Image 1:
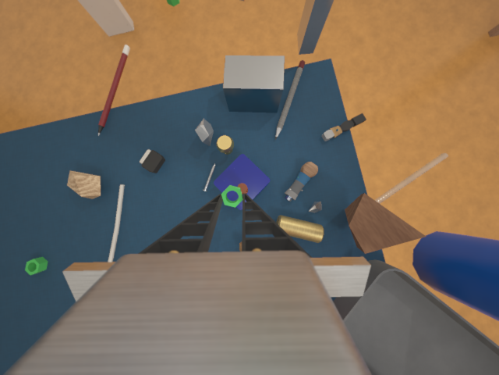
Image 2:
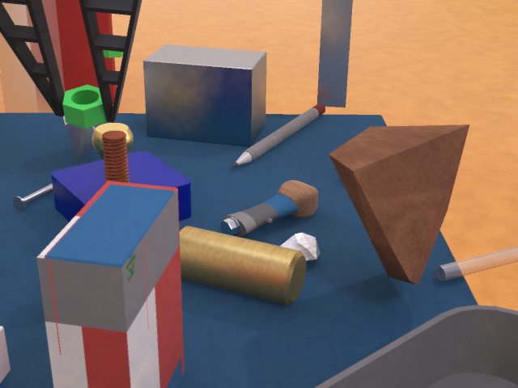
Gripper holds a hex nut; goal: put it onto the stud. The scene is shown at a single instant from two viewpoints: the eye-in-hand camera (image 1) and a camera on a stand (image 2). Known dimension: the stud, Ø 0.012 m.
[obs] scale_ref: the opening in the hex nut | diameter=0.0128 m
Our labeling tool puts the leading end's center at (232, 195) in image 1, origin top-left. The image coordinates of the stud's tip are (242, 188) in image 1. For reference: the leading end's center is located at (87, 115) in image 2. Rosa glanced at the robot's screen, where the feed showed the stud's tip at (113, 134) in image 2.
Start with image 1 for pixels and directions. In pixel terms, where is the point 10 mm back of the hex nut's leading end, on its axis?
(232, 196)
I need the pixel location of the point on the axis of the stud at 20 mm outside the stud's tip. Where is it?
(240, 186)
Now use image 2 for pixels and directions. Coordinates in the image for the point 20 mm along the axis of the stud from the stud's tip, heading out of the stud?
(111, 94)
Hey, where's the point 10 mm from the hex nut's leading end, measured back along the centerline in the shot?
(85, 97)
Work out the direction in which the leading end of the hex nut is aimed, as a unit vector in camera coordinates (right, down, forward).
[-0.03, 0.77, 0.64]
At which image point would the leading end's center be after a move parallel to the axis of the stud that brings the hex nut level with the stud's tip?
(89, 139)
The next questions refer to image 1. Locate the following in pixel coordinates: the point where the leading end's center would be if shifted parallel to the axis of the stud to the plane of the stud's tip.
(234, 195)
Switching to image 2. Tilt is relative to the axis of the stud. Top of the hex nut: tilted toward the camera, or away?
Toward
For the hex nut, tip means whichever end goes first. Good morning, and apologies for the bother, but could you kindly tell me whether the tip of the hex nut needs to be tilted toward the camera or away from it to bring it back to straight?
Toward
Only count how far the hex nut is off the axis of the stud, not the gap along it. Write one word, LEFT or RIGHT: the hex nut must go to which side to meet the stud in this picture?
RIGHT
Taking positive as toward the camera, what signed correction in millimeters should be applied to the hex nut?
-4 mm
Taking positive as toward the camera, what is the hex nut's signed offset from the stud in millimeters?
+4 mm
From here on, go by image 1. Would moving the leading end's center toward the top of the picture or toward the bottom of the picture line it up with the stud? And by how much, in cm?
0.8 cm up
